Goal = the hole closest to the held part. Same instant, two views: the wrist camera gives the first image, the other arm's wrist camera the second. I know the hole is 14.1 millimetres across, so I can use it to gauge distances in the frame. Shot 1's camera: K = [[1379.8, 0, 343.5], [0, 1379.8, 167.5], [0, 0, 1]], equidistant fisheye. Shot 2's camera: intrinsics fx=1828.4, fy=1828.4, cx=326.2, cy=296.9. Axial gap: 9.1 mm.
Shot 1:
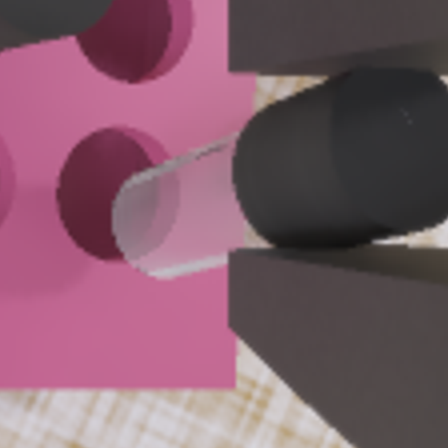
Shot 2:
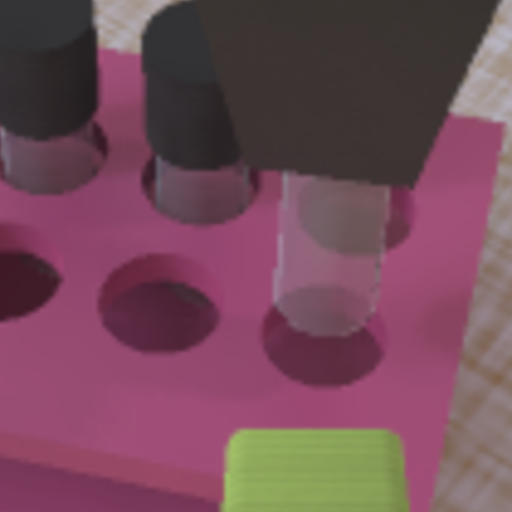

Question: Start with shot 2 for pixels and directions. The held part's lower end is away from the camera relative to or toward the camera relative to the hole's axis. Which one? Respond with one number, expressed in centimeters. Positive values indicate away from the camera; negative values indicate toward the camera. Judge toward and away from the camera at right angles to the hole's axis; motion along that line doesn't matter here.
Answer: -0.27

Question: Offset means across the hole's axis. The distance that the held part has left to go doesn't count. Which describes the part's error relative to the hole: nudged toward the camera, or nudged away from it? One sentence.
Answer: It's nudged toward the camera.

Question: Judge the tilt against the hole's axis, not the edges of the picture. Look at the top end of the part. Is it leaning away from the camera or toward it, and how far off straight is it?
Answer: Away from the camera, 10 degrees

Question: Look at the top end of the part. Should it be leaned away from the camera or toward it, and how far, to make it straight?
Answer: Toward the camera, 10 degrees

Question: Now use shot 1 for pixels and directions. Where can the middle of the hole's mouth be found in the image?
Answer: [119, 194]

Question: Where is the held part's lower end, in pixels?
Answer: [158, 224]

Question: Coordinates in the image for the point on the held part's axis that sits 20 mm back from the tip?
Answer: [260, 190]

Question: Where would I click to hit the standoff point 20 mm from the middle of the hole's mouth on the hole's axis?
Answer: [212, 199]

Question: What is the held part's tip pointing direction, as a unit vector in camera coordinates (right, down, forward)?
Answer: [-0.55, 0.17, 0.82]

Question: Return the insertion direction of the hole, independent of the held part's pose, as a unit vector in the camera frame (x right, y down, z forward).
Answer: [-0.56, 0.00, 0.83]

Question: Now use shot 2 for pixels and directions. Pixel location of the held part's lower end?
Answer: [325, 305]

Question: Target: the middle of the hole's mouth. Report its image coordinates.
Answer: [324, 335]

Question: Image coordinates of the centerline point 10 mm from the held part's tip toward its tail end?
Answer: [332, 233]

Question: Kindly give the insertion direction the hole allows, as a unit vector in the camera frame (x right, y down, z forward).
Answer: [-0.05, 0.60, 0.80]

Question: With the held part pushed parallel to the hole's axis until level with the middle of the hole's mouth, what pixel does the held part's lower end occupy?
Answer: [320, 354]

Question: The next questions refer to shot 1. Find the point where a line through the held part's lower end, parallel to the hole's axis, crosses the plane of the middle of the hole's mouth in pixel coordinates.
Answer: [119, 220]
